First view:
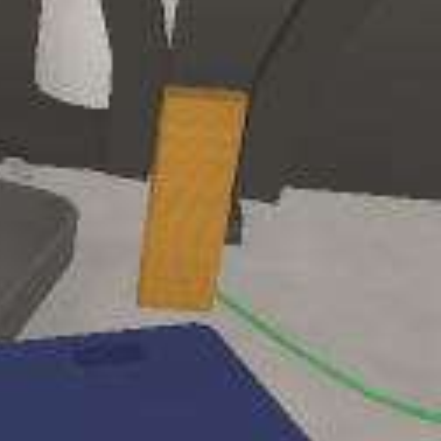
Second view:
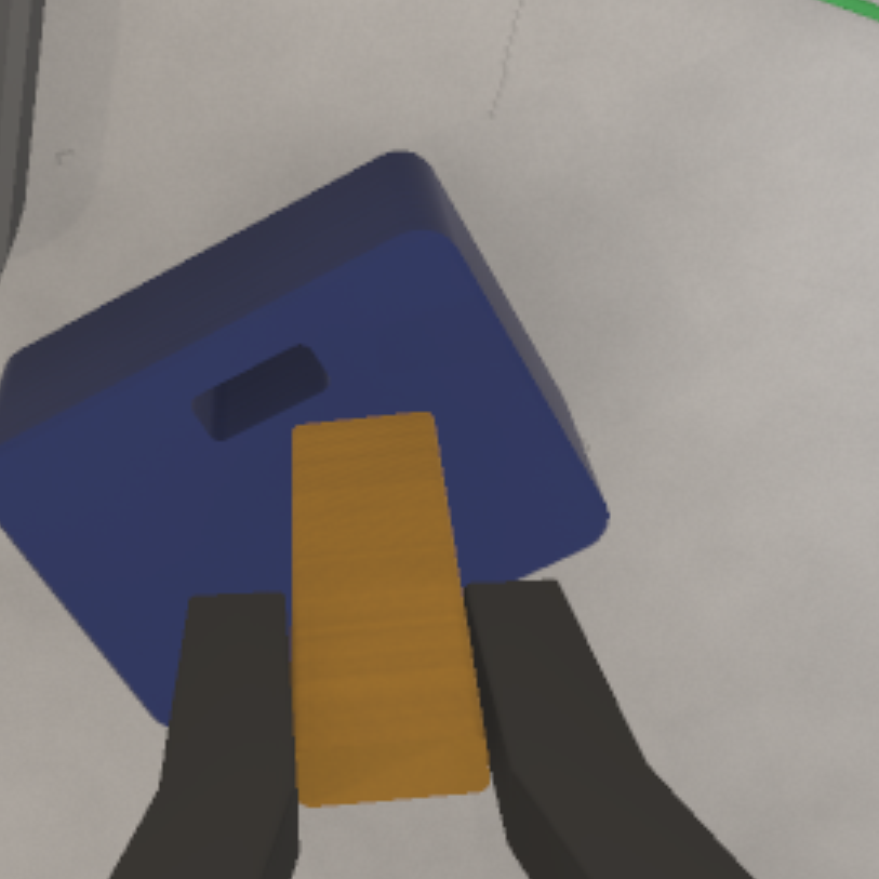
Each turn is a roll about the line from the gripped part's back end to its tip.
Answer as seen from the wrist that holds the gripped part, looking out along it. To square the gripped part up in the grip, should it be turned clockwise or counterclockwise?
clockwise

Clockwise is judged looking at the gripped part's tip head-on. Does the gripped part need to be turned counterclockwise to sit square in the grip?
yes

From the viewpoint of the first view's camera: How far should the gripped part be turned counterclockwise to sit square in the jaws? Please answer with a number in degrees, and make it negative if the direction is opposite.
-6.3

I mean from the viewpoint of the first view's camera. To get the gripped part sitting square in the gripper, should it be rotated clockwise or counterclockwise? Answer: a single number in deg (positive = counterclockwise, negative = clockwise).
-6.3
